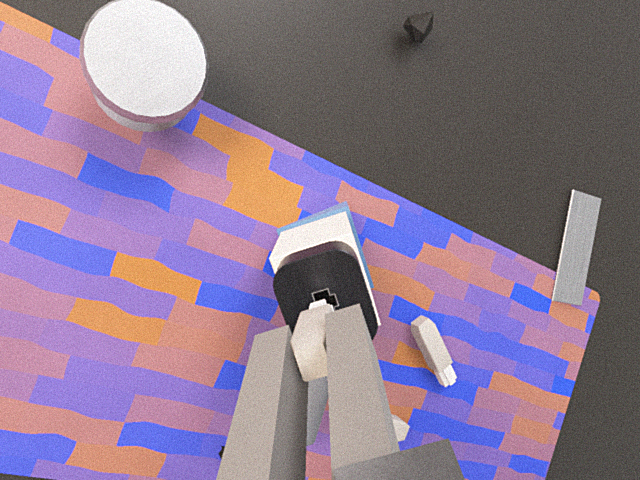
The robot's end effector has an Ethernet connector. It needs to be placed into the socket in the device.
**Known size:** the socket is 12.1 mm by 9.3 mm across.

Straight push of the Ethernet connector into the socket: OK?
No. Tilt the Ethernet connector's back end 2° right and 7° farther from the camera, pivoting on its tip. Shift the Ethernet connector 1.0 mm right and 0.9 mm closer to the camera. Then guide it straight in.
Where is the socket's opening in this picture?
[324, 303]
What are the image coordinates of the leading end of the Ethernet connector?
[321, 313]
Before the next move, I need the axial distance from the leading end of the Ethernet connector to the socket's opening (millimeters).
9.7 mm
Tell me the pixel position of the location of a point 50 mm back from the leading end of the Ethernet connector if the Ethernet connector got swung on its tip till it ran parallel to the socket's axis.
[320, 373]
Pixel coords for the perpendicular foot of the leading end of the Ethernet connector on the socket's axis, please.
[324, 311]
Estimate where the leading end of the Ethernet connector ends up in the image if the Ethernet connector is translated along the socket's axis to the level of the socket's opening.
[322, 305]
